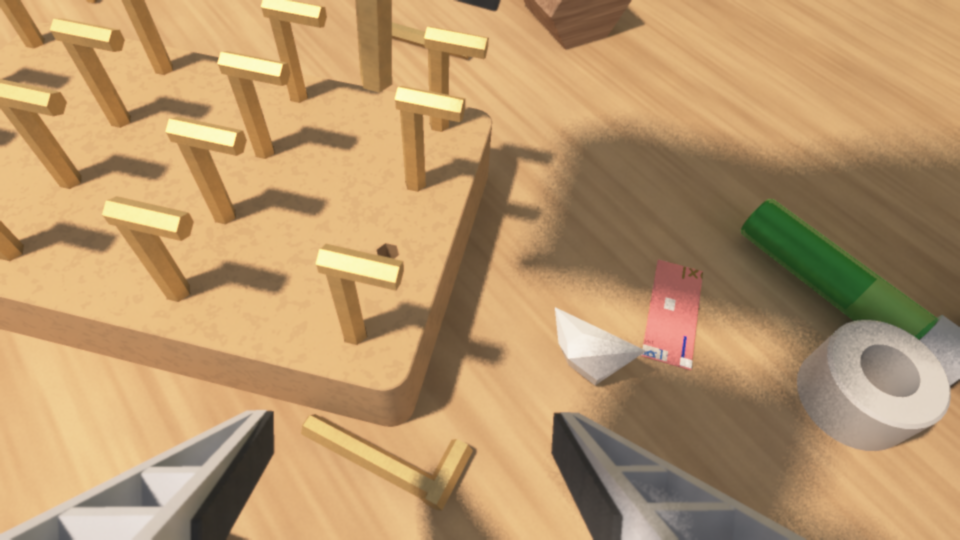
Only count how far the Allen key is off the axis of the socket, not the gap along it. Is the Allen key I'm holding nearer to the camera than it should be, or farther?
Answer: It's nearer than it should be.

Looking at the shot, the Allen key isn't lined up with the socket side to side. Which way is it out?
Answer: Right

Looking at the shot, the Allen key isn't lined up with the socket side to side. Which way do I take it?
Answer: Left

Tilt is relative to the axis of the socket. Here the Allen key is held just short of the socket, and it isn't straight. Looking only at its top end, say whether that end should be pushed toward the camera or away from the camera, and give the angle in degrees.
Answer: Away from the camera, 7°

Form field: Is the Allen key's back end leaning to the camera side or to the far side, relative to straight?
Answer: The back end leans 7° to the camera side.

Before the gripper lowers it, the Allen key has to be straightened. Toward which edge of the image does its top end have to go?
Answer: Left

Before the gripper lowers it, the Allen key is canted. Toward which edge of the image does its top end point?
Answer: Right

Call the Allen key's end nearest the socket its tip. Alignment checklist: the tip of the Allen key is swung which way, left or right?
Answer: left
